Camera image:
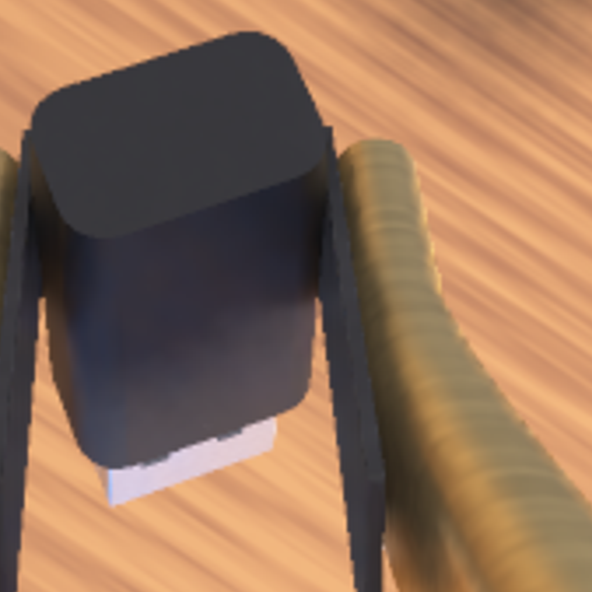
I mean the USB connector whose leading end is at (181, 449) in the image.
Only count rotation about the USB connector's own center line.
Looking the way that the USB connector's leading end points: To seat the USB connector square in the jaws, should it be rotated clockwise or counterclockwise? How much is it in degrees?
19.6 degrees clockwise
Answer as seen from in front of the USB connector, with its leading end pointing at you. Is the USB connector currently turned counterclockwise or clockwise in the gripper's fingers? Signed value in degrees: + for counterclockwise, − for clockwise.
-19.6
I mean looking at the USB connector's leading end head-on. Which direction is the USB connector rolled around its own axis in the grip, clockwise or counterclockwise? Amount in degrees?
19.6 degrees clockwise
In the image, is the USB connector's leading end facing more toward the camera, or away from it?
away
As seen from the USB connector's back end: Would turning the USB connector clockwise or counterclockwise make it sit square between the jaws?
clockwise
